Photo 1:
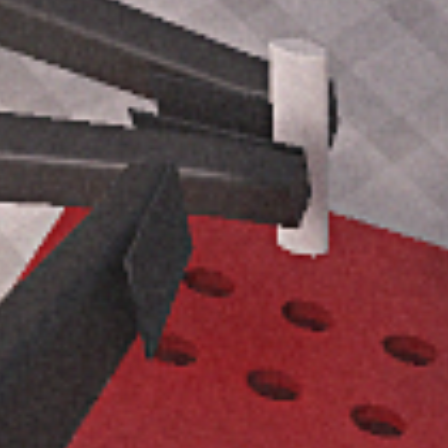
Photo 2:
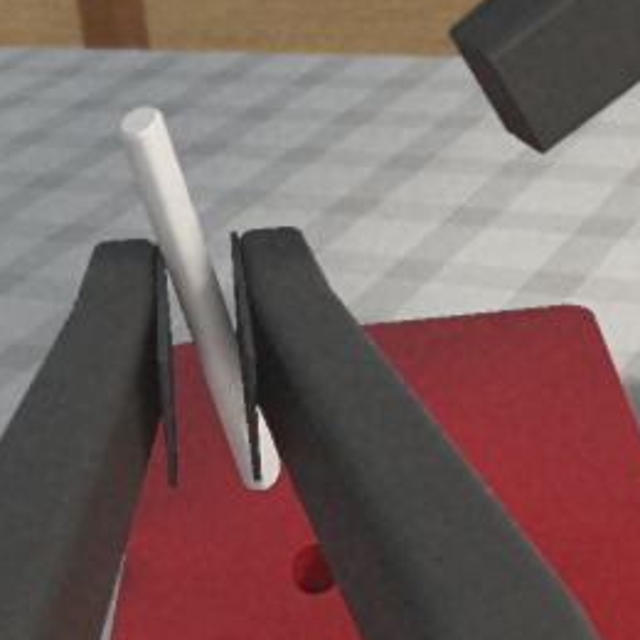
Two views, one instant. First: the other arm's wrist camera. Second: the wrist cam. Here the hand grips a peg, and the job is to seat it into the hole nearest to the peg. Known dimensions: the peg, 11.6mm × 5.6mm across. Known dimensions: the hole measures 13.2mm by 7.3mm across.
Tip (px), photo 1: [302, 246]
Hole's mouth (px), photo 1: [308, 315]
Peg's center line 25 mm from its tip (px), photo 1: [301, 159]
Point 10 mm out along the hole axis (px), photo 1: [304, 291]
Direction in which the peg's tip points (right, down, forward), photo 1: [-0.07, 0.66, 0.74]
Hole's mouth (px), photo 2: [316, 568]
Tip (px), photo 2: [261, 472]
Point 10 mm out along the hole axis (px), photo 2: [309, 510]
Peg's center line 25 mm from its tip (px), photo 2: [206, 315]
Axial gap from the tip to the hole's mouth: 1.84 cm
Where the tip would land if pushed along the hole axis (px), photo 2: [275, 580]
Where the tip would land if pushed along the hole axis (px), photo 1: [308, 292]
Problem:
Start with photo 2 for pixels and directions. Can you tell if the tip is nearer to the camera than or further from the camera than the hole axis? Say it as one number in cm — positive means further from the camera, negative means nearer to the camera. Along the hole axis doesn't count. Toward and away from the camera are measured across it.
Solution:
-0.20
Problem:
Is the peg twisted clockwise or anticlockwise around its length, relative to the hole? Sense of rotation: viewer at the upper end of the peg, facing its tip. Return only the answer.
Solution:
Anticlockwise
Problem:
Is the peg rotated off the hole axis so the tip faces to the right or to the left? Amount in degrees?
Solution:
10° right
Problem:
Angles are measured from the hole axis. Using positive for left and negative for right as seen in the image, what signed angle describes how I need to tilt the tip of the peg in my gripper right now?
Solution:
10°
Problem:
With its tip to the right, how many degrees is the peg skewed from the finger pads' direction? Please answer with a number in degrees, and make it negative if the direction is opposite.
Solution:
+14
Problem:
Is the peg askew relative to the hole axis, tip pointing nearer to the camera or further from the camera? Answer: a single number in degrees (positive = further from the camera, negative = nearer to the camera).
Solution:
0
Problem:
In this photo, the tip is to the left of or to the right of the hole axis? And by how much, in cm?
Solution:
0.60 cm left
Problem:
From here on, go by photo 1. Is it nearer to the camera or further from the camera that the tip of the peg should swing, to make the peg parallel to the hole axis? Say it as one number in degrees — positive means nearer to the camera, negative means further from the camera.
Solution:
-9
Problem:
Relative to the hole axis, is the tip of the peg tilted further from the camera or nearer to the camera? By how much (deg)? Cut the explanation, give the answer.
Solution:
9° nearer
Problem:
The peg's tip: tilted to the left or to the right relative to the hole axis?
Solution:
Left
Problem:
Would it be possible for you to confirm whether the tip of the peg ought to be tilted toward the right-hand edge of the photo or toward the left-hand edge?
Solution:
It ought to be tilted toward the right-hand edge.
